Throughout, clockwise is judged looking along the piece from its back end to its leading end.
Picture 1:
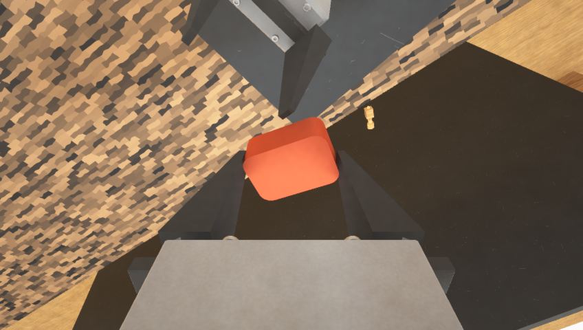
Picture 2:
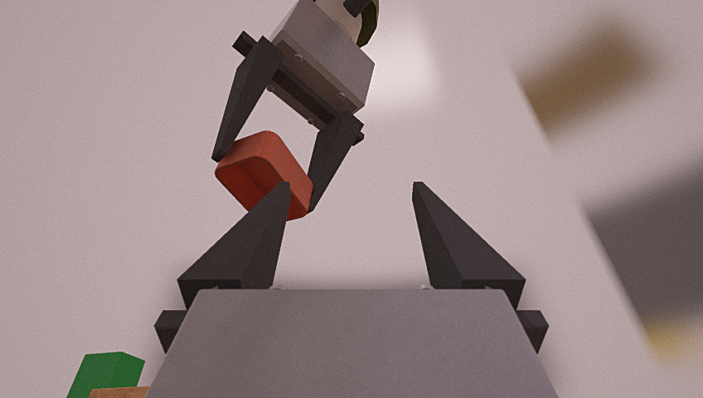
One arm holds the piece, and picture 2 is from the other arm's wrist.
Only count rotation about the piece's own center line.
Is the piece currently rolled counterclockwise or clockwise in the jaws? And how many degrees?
21.8° counterclockwise
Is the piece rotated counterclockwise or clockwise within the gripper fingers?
Counterclockwise
